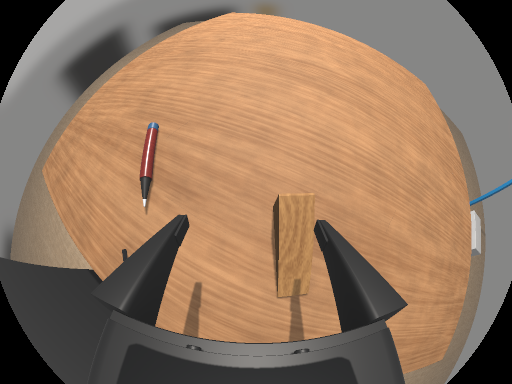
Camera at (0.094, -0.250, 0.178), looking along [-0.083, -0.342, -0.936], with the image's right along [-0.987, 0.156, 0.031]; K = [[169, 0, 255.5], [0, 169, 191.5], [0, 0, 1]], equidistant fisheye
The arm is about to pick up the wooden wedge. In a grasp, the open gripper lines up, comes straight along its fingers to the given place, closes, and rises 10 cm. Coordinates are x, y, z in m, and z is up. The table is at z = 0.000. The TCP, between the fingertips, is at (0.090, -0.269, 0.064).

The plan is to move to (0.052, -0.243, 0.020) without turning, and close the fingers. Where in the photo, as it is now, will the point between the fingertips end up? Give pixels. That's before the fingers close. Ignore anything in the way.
(296, 251)

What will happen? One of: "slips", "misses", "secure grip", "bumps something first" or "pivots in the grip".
secure grip

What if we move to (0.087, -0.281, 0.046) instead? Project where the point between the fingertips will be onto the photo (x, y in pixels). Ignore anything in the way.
(253, 211)

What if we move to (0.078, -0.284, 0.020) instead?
(261, 214)

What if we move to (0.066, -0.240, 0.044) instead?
(287, 258)

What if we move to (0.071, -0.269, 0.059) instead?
(278, 220)

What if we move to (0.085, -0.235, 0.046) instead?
(265, 269)

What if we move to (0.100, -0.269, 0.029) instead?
(241, 232)

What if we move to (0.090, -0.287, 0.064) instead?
(247, 199)

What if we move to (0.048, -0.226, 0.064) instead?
(321, 271)
